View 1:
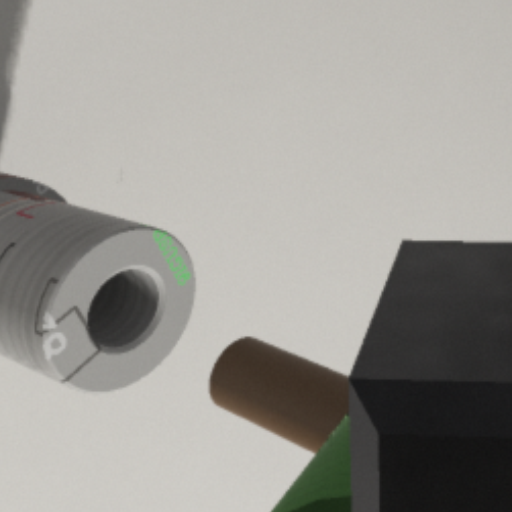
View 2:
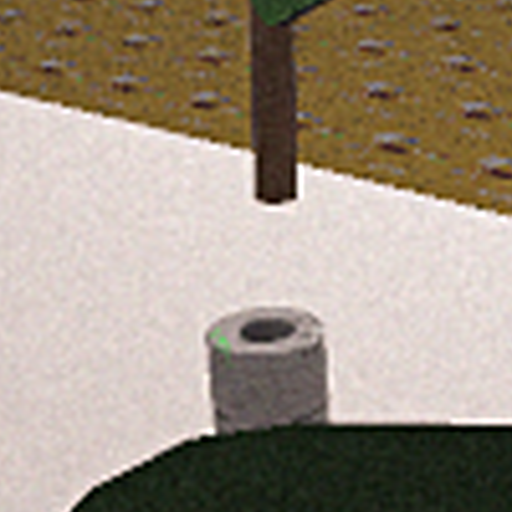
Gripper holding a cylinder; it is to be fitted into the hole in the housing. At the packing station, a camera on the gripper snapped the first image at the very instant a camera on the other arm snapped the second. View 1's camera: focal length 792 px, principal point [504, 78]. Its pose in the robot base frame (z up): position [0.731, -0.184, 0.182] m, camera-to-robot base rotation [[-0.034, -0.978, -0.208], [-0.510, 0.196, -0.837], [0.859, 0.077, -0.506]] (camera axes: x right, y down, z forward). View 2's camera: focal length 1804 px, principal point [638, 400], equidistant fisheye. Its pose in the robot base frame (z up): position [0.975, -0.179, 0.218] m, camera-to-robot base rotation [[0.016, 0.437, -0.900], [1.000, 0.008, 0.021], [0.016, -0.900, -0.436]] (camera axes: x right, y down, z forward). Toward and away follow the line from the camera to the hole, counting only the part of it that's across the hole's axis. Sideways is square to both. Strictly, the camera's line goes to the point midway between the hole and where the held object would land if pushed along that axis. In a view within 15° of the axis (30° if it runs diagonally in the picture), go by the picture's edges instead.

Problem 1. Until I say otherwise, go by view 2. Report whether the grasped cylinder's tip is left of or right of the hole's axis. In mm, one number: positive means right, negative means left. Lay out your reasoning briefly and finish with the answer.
Tip at [275, 197], hole at [264, 329]
Gap along the axis ≈ 25.3 mm
Pushed straight in, it lands at [284, 330]
Its miss has a component of 19.6 px right
Scale that way ≈ 5.55 px/mm
Offset = 19.6 / 5.55 = 3.5 mm
Answer: 3.5

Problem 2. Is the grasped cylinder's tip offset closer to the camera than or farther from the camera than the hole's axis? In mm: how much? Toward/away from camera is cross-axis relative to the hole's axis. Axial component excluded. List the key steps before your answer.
View 2: tip at [275, 197], hole at [264, 329]
View 1: tip at [238, 372], hole at [127, 309]
Let g be the gap along the axis, d the offset away from view 2's camera, and s the offset to the right in view 2
s ≈ 3.5 mm
In view 2 it looks 22.8 mm out along the axis: 0.92 g + 0.39 d = 22.8
In view 1 it looks 2.2 mm across the axis (down is positive): 0.61 d + 0.8 s = 2.2
Solving: g = 25.2 mm, d = -1.0 mm
Answer: 1.0 mm closer

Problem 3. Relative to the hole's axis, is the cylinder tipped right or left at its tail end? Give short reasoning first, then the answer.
Tip at [275, 197]
20 mm back along its center line: [273, 85]
If it were straight, that would be at [269, 86]
The difference has a component of 3.6 px right
At about 5.85 px/mm, that's 3.6 / 5.85 = 0.6 mm
Its tail end leans asin(0.6 / 20) = 2° that way, so its tip points left
Answer: Right
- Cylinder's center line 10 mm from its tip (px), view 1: [302, 400]
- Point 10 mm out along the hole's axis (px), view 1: [177, 327]
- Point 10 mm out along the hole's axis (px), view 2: [261, 278]
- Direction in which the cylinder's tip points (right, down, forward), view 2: [-0.04, 0.91, 0.41]
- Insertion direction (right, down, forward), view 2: [-0.02, 0.90, 0.44]
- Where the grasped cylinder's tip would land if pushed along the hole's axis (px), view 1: [101, 319]

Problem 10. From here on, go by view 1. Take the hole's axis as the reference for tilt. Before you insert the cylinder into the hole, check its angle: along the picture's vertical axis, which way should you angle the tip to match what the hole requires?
Down

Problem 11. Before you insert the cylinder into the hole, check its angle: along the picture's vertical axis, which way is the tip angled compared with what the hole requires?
Up

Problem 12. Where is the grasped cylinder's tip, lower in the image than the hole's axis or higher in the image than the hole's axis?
Lower

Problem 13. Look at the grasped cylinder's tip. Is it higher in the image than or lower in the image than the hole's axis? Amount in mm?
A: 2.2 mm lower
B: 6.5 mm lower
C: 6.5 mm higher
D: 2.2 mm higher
A
